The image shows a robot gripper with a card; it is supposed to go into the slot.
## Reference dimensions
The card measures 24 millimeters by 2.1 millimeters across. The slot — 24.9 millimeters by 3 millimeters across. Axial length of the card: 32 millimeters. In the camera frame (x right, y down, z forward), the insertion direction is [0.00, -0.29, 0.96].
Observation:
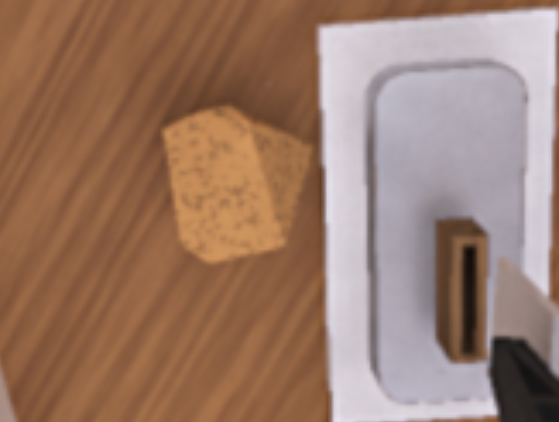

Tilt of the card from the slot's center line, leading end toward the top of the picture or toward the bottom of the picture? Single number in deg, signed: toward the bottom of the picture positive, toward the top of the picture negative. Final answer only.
0.6

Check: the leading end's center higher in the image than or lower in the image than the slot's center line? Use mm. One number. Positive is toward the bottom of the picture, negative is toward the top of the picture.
-6.9

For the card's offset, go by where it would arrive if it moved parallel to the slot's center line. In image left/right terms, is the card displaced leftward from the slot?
Yes

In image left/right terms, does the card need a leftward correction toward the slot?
No

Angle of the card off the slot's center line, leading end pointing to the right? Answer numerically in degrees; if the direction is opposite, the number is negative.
1.0

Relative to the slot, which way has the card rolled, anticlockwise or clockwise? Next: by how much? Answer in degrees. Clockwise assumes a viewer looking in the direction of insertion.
4.2° clockwise
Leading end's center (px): [497, 317]
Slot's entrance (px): [470, 301]
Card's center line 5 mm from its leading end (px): [505, 326]
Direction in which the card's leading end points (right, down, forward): [0.02, -0.28, 0.96]
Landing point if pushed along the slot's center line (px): [459, 271]
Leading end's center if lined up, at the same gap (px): [509, 350]
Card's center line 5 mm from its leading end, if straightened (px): [505, 326]
